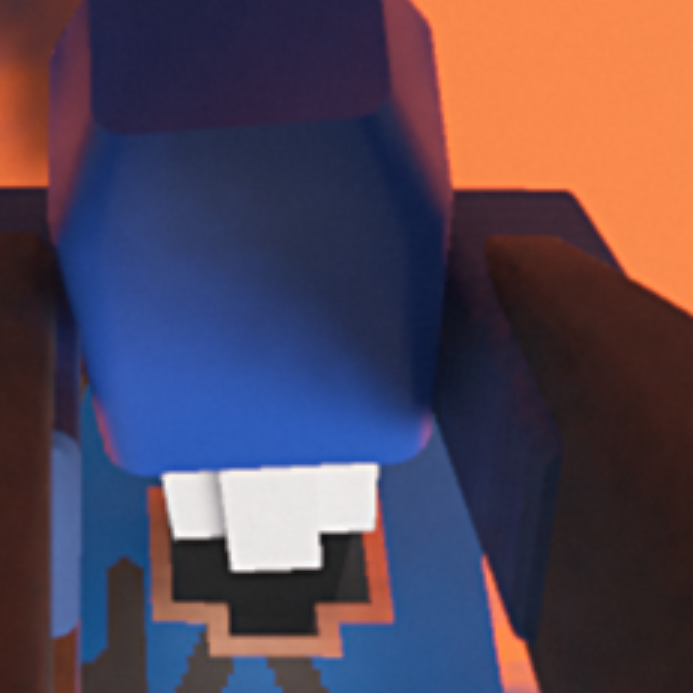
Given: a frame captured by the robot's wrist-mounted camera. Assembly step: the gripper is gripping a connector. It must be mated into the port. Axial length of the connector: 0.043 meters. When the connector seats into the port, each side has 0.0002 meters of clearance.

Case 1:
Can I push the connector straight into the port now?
Not yet. Swing the connector's rear end 5.9° right and 8.0° away from the camera, pivoting on its leading end. Move the connector 0.5 mm right and 2.1 mm towards the camera. Then slide it straight in.
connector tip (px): (270, 484)
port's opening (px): (267, 553)
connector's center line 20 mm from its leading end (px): (257, 319)
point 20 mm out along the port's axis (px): (301, 366)
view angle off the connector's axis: 24.6°
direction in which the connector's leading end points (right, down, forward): [0.16, 0.51, 0.85]

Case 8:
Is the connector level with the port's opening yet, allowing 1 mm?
no
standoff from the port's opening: 4.6 mm
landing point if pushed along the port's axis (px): (264, 522)
